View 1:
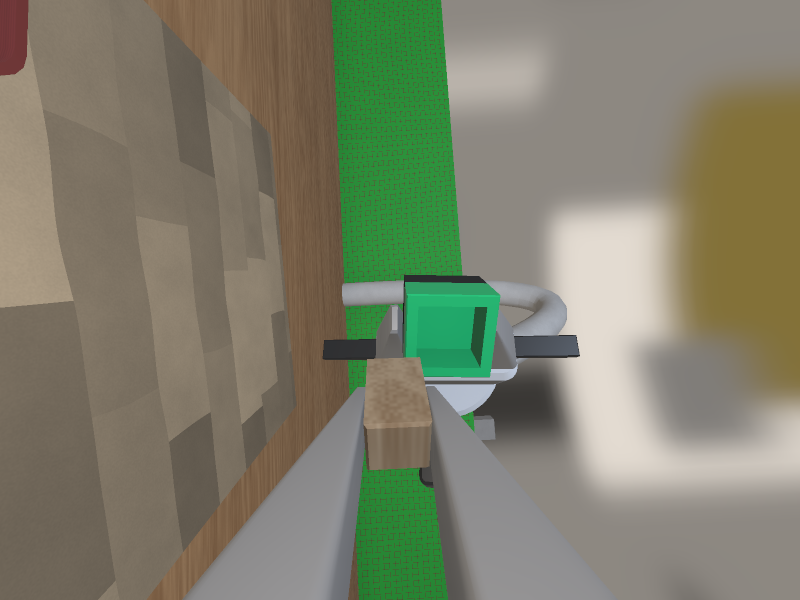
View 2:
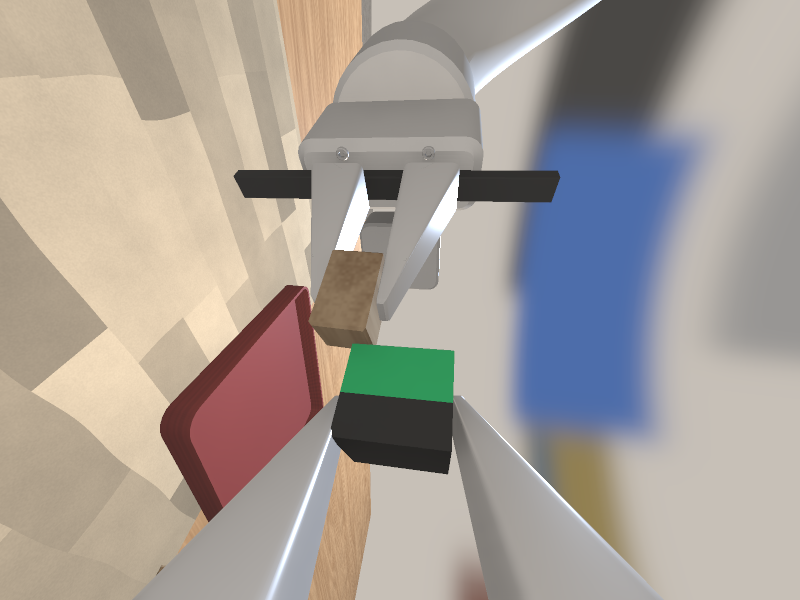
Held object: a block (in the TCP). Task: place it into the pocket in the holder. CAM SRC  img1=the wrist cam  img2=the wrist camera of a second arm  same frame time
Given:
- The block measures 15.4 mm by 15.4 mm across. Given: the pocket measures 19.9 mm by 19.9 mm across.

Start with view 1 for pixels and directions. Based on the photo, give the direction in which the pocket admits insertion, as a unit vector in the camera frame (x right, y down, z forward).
[-0.01, -0.31, 0.95]
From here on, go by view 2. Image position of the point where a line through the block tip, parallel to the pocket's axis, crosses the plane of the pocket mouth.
[342, 343]
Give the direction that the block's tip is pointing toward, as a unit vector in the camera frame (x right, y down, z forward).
[-0.16, 0.86, -0.48]
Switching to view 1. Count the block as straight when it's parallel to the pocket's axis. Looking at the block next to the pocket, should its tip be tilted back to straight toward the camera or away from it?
Its tip should be tilted back away from the camera.
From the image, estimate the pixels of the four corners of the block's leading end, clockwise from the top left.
[370, 359], [417, 357], [415, 393], [371, 395]
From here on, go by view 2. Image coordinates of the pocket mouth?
[406, 368]
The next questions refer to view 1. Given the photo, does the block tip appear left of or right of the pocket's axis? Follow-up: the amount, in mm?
19 mm left
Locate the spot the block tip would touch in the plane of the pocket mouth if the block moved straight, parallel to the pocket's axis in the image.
[393, 374]
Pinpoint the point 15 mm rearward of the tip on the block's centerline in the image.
[396, 415]
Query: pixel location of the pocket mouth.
[450, 338]
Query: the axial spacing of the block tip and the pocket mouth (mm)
1
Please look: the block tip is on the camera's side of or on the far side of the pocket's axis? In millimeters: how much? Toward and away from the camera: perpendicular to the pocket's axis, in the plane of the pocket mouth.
9 mm to the far side
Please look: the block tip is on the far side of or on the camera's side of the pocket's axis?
Far side
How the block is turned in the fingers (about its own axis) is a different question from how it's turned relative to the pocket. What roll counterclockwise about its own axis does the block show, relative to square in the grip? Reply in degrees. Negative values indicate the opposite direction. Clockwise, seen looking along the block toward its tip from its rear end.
0
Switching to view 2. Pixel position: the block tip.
[343, 339]
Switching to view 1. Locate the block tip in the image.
[393, 377]
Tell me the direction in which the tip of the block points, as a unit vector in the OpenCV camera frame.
[-0.05, -0.44, 0.90]
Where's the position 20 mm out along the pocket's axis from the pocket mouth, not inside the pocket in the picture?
[465, 374]
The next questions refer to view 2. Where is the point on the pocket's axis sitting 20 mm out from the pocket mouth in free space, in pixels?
[413, 313]
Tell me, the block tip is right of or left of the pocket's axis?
Left
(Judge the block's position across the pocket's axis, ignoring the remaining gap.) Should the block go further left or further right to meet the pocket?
right
